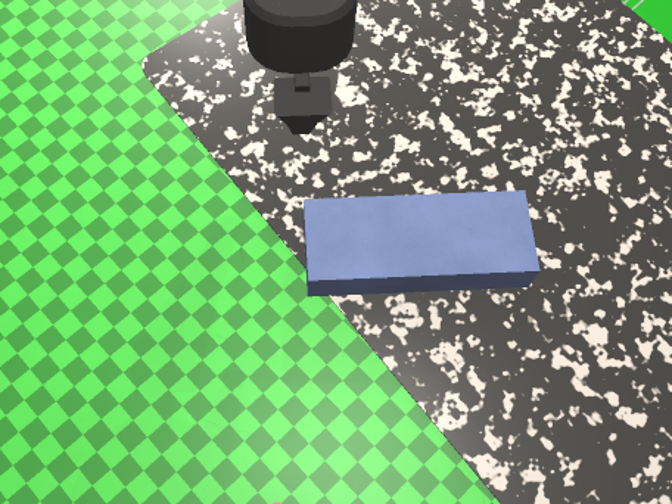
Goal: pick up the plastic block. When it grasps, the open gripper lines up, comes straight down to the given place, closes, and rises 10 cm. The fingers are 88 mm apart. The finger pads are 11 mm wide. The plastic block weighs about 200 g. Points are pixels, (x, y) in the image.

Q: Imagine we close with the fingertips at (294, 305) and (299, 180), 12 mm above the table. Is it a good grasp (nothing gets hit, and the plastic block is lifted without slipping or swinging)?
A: No.
